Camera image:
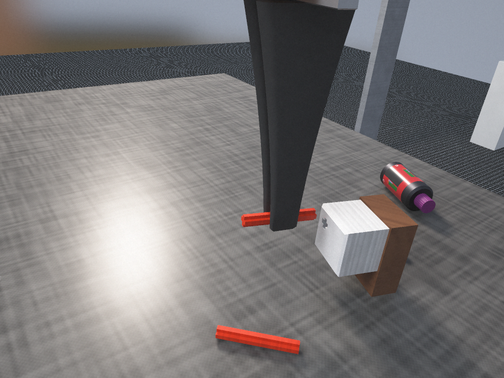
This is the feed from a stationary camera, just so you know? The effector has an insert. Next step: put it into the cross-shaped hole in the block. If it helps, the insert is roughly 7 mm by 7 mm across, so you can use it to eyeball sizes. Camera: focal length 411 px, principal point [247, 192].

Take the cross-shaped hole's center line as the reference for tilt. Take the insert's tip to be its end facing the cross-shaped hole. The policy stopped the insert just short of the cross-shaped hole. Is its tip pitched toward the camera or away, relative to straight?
Its tip is pitched away from the camera.
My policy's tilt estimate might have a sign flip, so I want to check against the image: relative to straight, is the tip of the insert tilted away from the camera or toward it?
The tip is tilted away from the camera.
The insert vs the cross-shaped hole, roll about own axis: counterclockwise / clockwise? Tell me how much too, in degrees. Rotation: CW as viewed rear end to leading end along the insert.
Can't tell exactly from this view: somewhere between 16° clockwise and 25° counterclockwise. I'd look again from closer, or from another side.
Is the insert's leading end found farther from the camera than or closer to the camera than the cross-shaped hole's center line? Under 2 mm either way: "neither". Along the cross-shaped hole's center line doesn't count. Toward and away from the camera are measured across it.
closer
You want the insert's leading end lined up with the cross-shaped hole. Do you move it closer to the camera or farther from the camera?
farther
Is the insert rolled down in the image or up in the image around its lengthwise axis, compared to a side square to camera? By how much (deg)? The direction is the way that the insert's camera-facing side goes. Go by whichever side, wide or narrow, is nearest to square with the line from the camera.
Unclear from this view: probably between 6° down and 48° down. I'd look again from closer, or from another side.
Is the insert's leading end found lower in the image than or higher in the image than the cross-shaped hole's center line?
higher
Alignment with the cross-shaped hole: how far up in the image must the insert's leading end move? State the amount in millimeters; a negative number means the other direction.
-6.7
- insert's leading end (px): [313, 213]
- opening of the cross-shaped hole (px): [324, 223]
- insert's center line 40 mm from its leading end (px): [253, 219]
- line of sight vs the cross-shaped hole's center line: 64°
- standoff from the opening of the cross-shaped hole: 9.1 mm
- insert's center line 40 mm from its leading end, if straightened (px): [252, 220]
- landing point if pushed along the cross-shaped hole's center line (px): [327, 212]
